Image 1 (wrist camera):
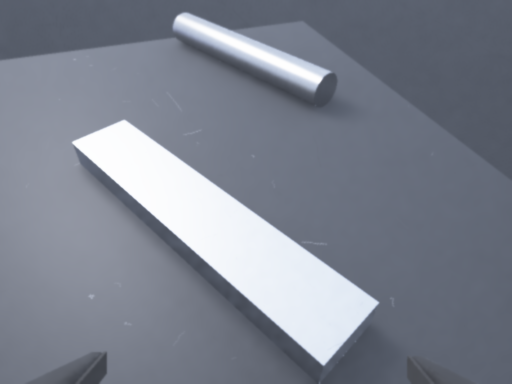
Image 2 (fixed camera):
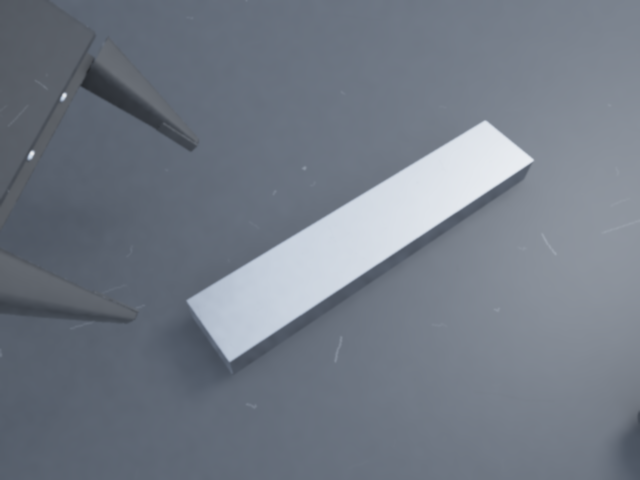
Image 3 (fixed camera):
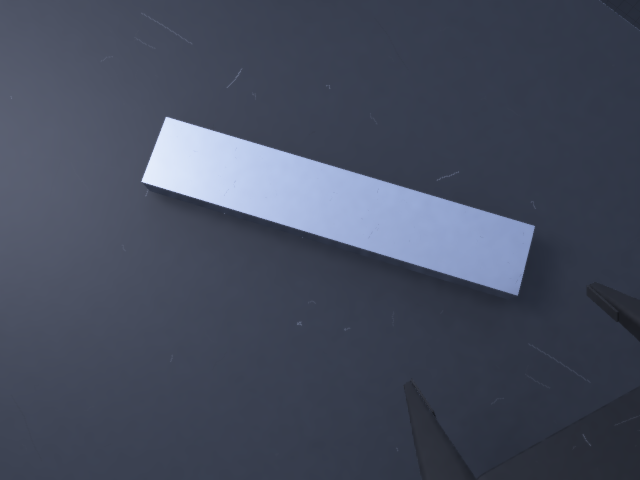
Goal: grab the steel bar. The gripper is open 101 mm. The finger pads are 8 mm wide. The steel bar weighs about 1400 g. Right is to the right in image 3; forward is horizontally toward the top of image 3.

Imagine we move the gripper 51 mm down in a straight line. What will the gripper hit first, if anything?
The table
